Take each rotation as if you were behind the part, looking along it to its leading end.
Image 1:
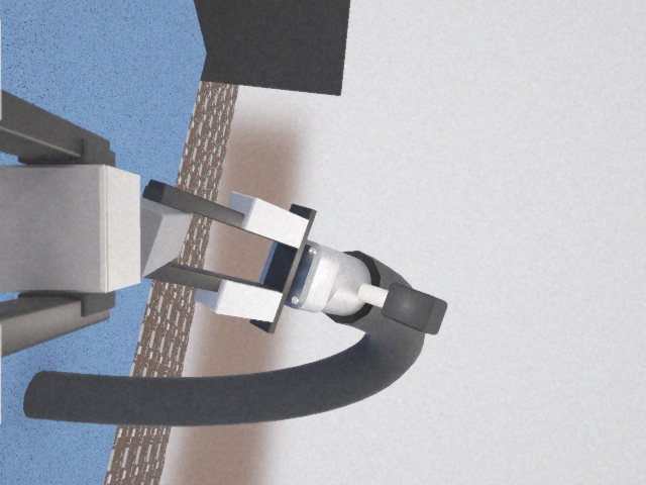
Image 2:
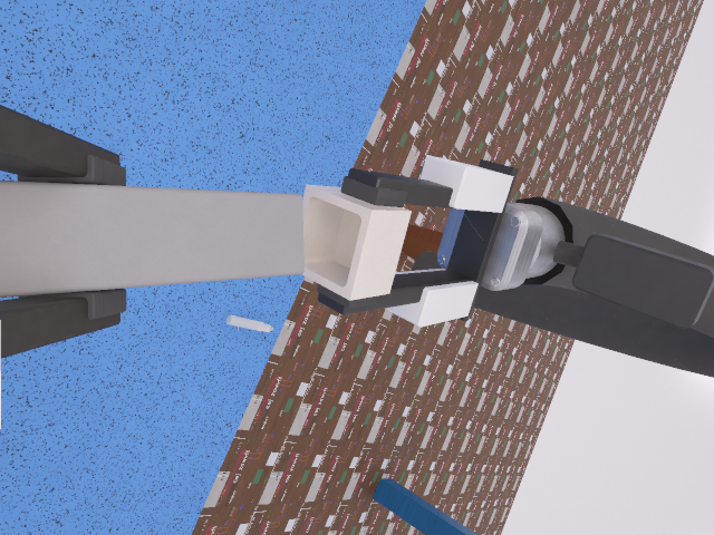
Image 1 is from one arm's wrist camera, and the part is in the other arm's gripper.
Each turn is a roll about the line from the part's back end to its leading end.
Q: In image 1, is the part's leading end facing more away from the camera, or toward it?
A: Toward
